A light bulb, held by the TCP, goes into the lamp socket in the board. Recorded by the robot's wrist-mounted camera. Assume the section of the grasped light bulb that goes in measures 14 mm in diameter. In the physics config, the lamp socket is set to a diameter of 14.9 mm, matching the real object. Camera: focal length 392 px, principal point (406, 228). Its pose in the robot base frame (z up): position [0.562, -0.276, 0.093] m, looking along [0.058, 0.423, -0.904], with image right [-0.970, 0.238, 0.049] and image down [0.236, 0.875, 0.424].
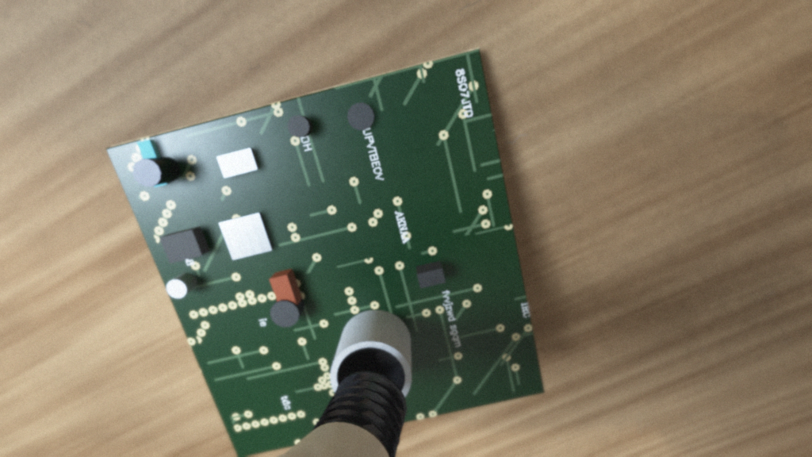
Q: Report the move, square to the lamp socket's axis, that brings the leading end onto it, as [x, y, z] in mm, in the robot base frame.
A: [1.9, 2.7, 0.5]
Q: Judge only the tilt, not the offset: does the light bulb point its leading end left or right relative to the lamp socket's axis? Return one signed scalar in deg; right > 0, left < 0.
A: 11
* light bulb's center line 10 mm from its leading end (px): (354, 442)
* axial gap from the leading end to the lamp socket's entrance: 11.8 mm
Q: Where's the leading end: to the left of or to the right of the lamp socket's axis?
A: right
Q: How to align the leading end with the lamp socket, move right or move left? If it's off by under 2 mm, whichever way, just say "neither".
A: neither
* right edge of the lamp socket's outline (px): (404, 382)
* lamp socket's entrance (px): (370, 378)
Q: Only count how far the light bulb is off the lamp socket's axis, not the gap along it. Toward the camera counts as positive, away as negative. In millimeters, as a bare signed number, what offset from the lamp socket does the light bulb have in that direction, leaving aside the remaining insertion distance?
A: 3.3
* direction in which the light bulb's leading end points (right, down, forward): [0.19, -0.23, 0.96]
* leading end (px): (371, 402)
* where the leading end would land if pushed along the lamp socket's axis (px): (376, 365)
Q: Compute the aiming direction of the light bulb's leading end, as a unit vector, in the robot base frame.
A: [-0.18, 0.25, -0.95]
